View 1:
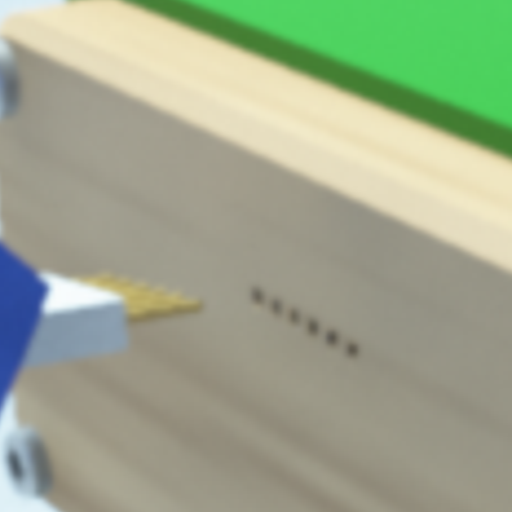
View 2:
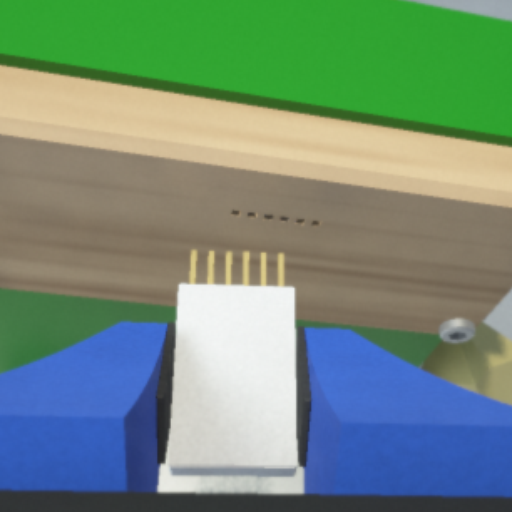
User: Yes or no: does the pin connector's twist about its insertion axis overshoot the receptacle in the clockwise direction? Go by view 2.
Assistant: No
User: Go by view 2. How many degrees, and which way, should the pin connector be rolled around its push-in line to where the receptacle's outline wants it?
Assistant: 9° clockwise.
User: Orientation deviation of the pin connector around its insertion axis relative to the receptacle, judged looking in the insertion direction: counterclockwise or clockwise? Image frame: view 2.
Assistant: counterclockwise
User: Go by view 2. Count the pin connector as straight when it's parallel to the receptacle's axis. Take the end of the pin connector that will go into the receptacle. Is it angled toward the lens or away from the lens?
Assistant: Away from the lens
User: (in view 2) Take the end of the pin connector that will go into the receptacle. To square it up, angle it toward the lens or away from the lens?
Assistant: Toward the lens
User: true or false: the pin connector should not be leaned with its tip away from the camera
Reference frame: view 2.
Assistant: true
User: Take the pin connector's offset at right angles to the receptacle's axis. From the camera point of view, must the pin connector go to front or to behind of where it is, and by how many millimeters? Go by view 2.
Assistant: To behind, 3.4 mm
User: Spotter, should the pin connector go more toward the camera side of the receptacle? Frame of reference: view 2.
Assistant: No
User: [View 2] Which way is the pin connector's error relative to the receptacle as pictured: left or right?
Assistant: Left
